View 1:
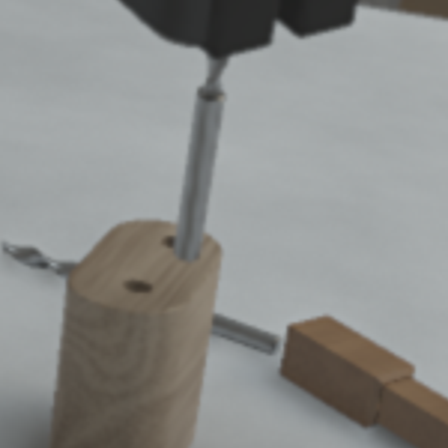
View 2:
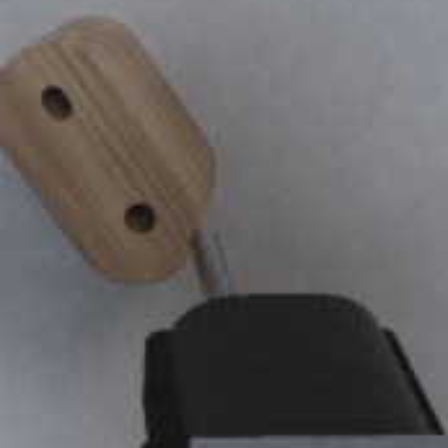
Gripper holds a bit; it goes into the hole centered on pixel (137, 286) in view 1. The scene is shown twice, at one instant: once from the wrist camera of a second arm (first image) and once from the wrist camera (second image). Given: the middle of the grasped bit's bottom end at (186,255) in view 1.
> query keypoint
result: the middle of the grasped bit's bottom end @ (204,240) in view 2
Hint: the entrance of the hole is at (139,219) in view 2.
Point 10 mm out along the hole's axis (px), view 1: (145,222)
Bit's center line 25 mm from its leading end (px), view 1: (209,101)
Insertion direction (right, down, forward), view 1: [-0.18, 0.85, 0.49]
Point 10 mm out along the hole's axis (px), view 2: (129,239)
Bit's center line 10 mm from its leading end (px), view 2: (214,276)
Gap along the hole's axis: 0.89 cm
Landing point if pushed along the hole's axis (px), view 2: (209,221)
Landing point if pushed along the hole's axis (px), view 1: (178,313)
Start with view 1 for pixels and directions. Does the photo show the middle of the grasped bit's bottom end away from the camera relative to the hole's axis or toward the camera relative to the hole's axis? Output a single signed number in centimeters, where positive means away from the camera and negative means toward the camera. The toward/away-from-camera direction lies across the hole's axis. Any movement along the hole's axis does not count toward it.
-0.72
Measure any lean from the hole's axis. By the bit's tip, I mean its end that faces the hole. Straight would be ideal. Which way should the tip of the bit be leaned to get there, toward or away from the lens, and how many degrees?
Toward the lens, 15°
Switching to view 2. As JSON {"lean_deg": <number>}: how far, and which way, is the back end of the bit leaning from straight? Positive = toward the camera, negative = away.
{"lean_deg": -6}
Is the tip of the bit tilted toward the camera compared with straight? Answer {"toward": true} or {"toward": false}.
{"toward": true}
